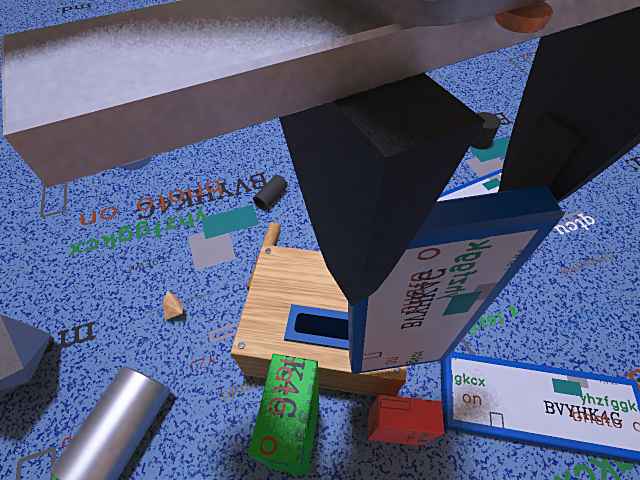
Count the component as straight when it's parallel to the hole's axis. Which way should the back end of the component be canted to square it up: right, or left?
It should be canted right.

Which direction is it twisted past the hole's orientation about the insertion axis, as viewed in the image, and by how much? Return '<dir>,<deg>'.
counterclockwise,16

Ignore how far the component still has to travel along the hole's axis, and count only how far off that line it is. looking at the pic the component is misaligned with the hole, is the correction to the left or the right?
to the left

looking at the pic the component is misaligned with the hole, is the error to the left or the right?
to the right

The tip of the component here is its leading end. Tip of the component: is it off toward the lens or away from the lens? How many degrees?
Away from the lens, 4°

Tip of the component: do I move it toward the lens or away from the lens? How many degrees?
Toward the lens, 4°

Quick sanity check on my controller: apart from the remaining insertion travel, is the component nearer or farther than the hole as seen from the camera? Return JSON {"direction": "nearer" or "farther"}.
{"direction": "nearer"}

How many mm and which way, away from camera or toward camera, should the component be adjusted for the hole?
14 mm away from the camera.

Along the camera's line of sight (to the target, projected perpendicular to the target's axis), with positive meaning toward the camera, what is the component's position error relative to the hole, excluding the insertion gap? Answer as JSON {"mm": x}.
{"mm": 14}

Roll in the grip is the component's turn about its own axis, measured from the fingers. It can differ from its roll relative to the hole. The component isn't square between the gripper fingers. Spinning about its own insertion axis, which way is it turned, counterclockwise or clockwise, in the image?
clockwise

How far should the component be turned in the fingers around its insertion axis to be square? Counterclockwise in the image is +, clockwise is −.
20°
